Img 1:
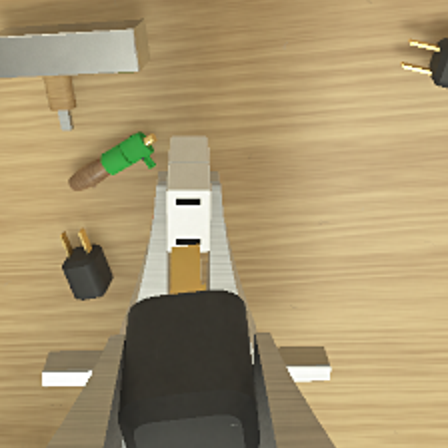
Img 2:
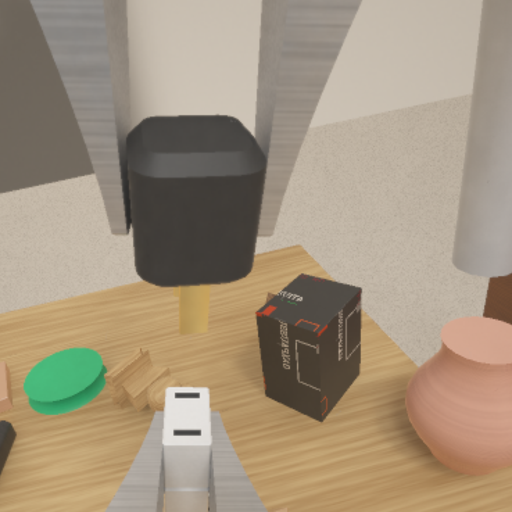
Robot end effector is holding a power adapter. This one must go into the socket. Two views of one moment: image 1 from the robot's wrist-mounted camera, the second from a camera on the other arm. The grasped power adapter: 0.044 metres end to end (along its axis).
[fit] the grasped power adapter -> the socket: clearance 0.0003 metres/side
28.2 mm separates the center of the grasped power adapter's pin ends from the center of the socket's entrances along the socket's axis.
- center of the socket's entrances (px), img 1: [188, 222]
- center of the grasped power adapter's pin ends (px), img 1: [189, 267]
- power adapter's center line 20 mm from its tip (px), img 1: [190, 336]
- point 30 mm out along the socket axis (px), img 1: [187, 289]
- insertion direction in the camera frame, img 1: [-0.06, -0.39, 0.92]
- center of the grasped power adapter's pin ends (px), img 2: [189, 312]
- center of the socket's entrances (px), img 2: [187, 413]
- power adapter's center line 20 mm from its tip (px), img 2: [191, 244]
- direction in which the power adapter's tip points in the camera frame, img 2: [-0.03, 0.77, 0.64]
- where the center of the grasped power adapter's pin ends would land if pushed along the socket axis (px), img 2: [188, 399]
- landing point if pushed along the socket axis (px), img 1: [189, 206]

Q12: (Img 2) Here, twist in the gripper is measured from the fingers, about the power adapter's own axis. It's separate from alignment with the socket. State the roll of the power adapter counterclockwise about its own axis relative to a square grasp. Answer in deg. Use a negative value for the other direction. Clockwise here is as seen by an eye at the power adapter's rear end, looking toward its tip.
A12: 7

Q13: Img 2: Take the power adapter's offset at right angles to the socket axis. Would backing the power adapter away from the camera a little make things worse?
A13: Yes

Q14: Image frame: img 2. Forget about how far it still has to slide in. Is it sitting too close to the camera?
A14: No

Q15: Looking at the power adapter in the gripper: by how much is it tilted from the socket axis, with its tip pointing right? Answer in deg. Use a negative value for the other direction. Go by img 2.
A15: -1

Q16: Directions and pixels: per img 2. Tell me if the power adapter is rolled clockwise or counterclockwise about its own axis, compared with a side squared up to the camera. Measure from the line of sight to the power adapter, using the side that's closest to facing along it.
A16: counterclockwise

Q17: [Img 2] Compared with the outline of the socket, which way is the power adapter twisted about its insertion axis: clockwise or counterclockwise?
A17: It's twisted counterclockwise.

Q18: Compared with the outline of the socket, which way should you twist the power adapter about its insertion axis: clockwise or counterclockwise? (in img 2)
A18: Twist it clockwise.

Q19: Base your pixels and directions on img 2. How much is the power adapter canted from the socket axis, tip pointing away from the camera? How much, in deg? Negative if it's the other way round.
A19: 10

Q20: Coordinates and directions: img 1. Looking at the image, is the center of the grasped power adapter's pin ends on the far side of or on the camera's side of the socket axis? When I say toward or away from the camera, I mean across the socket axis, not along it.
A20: camera's side
